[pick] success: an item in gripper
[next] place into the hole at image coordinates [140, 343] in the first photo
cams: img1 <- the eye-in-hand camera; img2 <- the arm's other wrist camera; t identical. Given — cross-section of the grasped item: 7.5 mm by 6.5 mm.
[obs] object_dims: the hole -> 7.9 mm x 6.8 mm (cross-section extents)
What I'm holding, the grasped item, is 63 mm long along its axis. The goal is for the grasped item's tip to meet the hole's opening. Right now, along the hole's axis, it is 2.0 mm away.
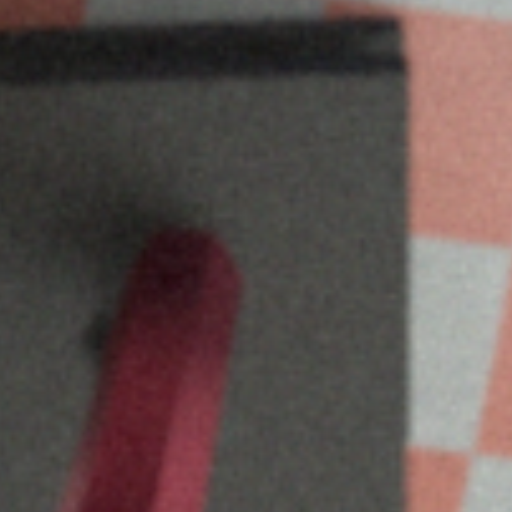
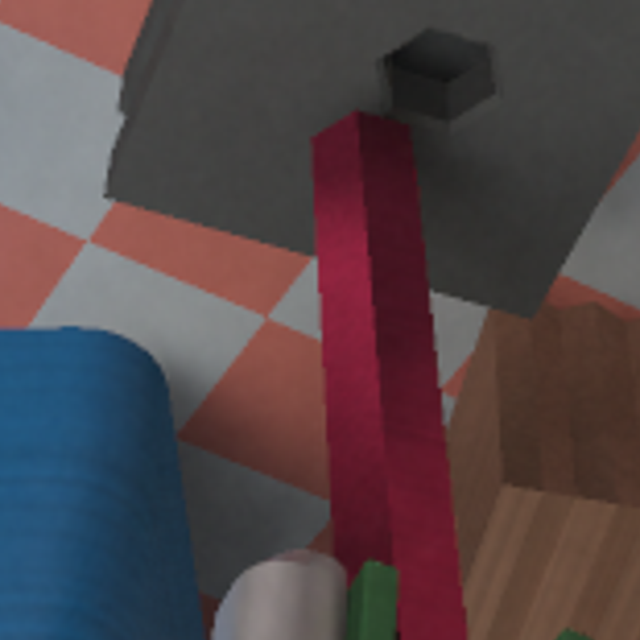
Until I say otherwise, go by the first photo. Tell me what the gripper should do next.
Tilt the item's tail end 3.5° right, pivoting on its tip. Roll it 2.7° counterclockwise, as seen from its tail end. Move the item 2.6 mm left and 5.9 mm to the far side. Then guide it straight in.
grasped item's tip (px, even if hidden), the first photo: (186, 274)
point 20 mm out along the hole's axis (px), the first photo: (125, 472)
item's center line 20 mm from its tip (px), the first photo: (155, 404)
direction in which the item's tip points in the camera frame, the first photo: [0.11, -0.48, 0.87]
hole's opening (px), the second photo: (440, 81)
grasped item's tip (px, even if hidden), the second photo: (363, 148)
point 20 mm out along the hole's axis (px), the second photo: (447, 302)
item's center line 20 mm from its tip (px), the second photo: (382, 379)
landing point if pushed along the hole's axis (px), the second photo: (363, 128)
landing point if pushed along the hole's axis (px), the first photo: (187, 262)
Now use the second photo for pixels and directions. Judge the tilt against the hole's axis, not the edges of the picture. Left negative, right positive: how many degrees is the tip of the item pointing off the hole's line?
-3.7°
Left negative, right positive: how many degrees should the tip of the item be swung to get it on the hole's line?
3.7°
